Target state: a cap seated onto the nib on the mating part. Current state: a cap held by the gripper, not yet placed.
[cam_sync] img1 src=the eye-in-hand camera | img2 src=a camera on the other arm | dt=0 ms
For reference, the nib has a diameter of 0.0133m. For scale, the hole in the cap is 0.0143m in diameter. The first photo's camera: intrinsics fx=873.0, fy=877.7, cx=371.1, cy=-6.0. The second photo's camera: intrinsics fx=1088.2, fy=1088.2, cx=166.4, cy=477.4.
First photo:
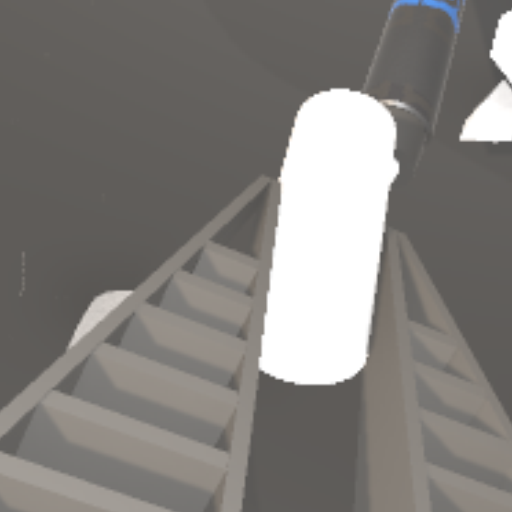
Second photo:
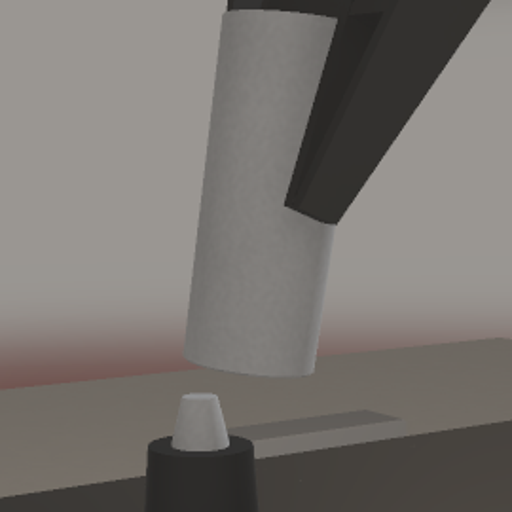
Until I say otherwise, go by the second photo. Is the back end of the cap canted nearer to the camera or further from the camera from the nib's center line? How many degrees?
Nearer, 1°

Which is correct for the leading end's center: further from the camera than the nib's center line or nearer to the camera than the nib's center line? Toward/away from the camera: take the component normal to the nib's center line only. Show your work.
The second photo: leading end at (247, 364), nib at (199, 396)
The first photo: leading end at (346, 128), nib at (373, 189)
Let g be the gap along the axis, d the offset away from the second photo's camera, and s the offset to the right in the second photo
s ≈ 5.7 mm
In the second photo it looks 3.8 mm out along the axis: 0.98 g + 0.18 d = 3.8
In the first photo it looks -7.2 mm across the axis (right is positive): -0.74 d + 0.67 s = -7.2
Solving: g = 1.1 mm, d = 14.9 mm
So: Further
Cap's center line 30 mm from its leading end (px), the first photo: (315, 280)
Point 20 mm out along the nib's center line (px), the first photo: (344, 288)
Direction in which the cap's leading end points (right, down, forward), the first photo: [0.12, -0.55, 0.83]
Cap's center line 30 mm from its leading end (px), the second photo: (281, 112)
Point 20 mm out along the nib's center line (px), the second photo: (197, 212)
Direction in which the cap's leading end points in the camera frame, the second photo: [-0.11, 0.95, 0.28]
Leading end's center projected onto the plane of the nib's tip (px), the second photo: (247, 374)
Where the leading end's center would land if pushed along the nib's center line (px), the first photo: (348, 122)

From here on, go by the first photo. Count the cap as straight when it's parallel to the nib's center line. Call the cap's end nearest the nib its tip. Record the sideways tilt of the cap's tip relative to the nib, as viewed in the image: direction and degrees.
Left, 6°
